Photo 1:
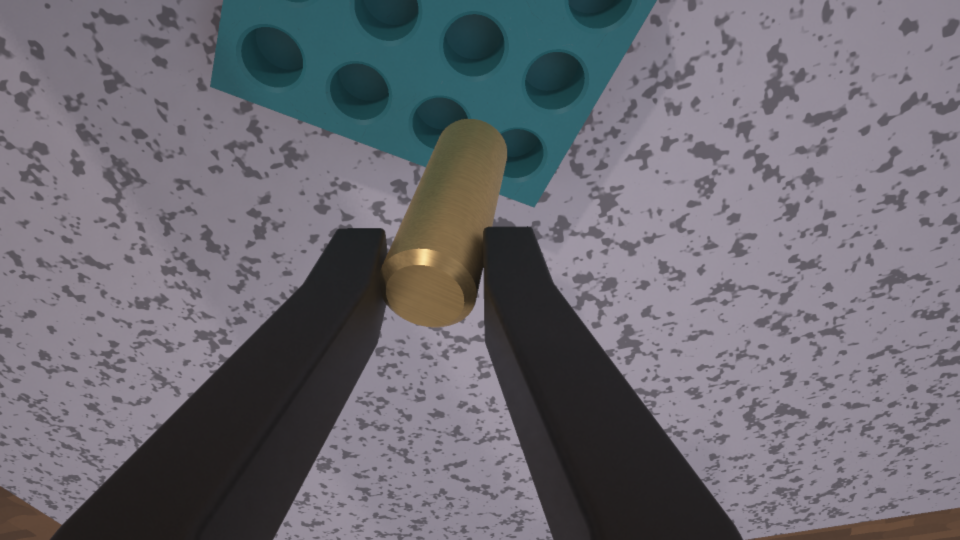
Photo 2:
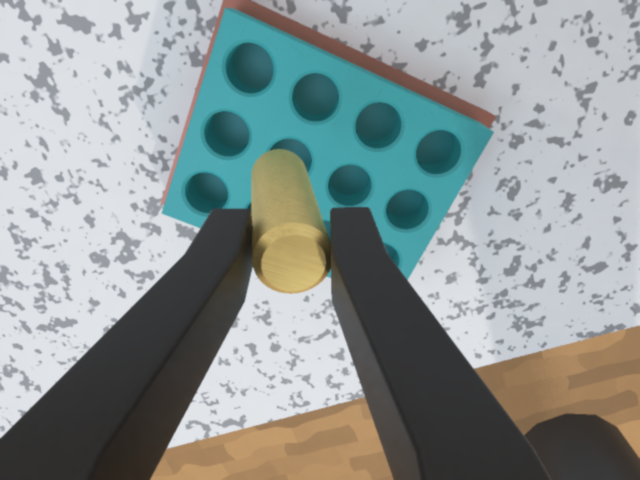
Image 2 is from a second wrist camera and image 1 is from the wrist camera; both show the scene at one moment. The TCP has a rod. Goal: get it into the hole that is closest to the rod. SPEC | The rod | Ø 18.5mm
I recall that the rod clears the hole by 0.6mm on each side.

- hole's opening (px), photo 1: x=473, y=47
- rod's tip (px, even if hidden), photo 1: x=472, y=149
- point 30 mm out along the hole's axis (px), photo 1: x=473, y=84
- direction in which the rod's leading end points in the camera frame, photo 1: [0.15, -0.60, 0.79]
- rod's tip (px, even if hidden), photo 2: x=279, y=174
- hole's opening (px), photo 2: x=289, y=161
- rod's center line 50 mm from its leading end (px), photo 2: x=290, y=241
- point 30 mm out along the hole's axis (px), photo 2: x=284, y=182
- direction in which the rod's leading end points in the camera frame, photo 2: [-0.13, -0.45, 0.88]
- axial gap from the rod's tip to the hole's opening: 50 mm
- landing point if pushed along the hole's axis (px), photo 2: x=289, y=140
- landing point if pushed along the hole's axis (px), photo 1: x=473, y=76
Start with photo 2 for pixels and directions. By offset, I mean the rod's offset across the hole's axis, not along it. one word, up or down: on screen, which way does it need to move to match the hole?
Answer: down
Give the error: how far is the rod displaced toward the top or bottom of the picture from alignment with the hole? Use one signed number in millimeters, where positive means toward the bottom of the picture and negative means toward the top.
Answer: -9 mm
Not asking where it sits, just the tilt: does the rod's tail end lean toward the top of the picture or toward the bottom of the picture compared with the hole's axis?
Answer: down
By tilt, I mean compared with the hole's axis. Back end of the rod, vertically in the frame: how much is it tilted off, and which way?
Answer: 2°, down
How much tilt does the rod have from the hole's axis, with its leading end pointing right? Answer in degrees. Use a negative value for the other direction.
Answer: -8
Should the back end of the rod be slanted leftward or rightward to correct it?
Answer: It should be slanted leftward.
